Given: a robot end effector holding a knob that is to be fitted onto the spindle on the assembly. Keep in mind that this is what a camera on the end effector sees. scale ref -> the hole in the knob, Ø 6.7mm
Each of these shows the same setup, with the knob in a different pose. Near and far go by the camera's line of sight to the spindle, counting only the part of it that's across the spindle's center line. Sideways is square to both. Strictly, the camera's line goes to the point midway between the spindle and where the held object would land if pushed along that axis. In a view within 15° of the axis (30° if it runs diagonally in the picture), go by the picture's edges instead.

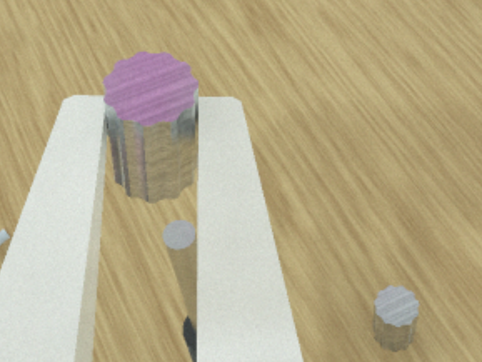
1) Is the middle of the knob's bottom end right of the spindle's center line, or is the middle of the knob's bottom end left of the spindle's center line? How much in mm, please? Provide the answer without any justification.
Left, 1 mm
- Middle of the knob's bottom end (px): (155, 166)

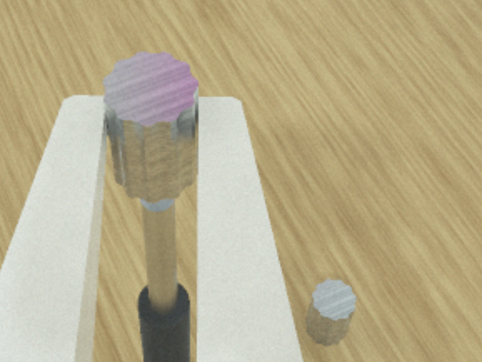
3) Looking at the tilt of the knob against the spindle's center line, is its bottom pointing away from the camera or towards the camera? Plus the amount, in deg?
0 deg
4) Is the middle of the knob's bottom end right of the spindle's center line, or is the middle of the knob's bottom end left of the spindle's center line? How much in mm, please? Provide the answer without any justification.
0 mm
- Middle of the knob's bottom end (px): (155, 166)

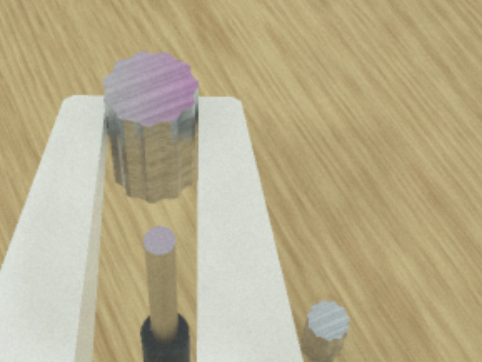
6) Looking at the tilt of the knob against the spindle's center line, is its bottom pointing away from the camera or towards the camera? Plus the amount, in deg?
0 deg
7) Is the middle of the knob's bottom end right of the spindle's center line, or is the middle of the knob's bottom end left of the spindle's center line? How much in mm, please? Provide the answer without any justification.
0 mm
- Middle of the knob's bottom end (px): (155, 166)

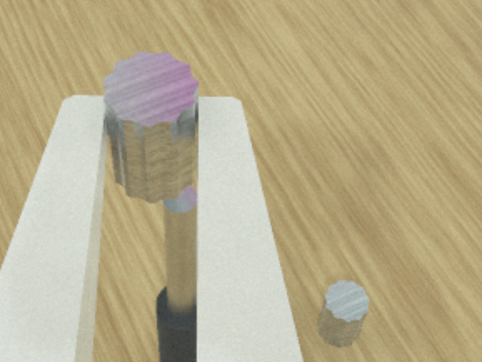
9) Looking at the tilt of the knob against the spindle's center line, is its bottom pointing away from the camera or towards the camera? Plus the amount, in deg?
0 deg
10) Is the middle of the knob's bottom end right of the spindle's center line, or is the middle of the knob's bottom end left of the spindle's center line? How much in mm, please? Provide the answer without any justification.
Left, 4 mm
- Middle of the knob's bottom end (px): (155, 166)

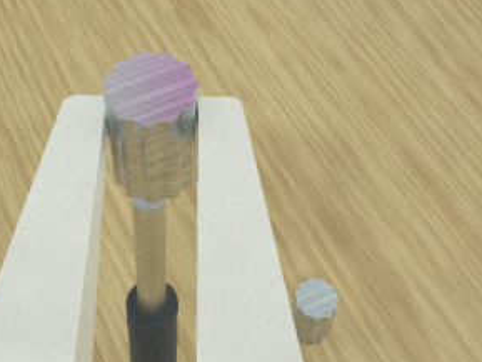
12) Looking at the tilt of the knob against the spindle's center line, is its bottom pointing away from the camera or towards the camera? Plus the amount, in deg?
0 deg
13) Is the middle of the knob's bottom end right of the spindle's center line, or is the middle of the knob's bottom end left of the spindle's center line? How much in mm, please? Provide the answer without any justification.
Right, 1 mm
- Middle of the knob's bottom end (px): (155, 166)

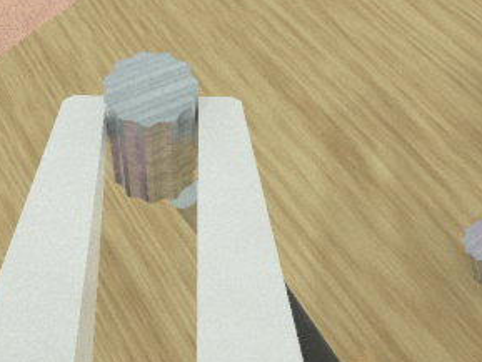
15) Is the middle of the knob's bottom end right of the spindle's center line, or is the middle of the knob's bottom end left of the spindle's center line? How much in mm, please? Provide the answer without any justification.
Left, 1 mm
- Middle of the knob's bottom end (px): (155, 166)

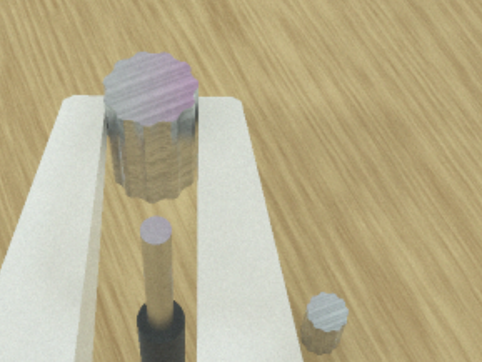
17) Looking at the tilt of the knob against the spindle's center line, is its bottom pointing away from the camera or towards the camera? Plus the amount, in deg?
Towards, 1 deg
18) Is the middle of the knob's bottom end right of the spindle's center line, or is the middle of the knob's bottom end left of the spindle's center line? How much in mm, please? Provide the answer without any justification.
Right, 1 mm
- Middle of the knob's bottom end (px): (155, 166)

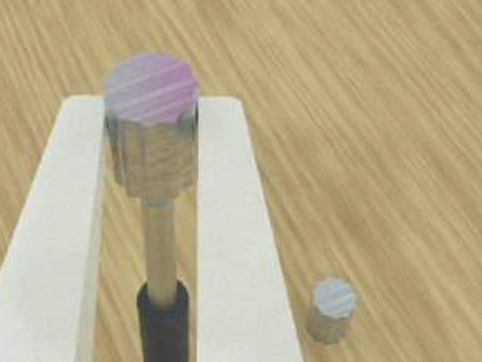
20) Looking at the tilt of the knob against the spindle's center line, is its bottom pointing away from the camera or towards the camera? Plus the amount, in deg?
0 deg
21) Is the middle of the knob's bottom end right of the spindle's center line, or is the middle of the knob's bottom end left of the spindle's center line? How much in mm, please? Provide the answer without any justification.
0 mm
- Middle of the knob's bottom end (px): (155, 166)
